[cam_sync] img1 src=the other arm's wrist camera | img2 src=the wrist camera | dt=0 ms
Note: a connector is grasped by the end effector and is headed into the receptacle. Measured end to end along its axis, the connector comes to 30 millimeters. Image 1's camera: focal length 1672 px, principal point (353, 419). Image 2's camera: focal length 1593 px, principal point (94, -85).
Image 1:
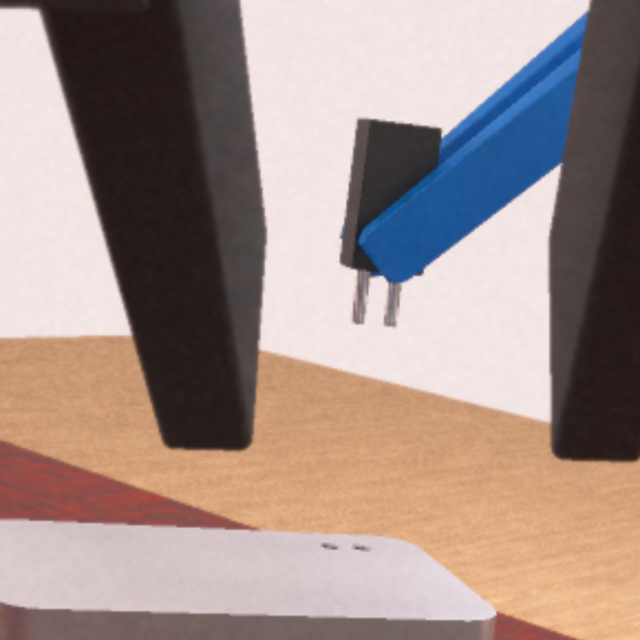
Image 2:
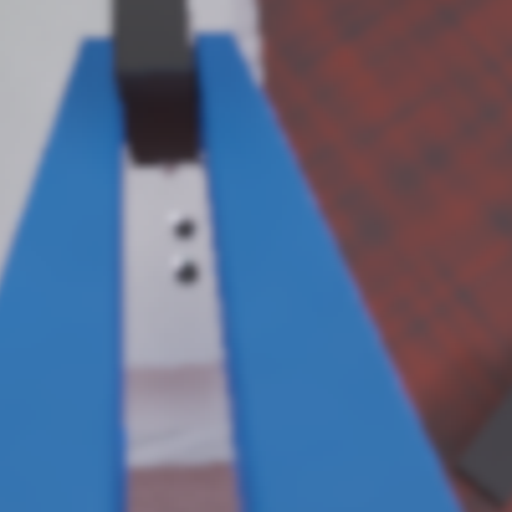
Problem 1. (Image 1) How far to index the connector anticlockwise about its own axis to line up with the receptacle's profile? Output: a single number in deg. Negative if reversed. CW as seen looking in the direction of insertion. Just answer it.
0
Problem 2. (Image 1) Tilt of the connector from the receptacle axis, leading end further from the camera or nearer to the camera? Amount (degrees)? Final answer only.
0 deg
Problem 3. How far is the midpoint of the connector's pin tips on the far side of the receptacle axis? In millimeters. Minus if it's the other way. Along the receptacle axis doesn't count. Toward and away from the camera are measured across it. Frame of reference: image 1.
-0.4
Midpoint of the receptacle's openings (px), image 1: (345, 546)
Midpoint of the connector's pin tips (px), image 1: (373, 324)
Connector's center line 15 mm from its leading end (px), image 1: (386, 224)
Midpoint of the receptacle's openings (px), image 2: (185, 249)
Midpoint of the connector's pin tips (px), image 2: (167, 140)
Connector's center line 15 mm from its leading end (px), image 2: (159, 78)
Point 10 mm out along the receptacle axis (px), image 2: (181, 221)
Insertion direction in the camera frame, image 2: [0.09, 0.47, 0.88]
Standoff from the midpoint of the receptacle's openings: 34.4 mm
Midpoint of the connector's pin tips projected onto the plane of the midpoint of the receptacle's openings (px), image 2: (182, 248)
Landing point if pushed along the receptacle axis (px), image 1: (344, 547)
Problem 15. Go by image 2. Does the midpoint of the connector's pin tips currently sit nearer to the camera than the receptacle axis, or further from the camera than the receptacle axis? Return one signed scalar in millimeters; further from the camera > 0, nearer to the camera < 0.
0.2
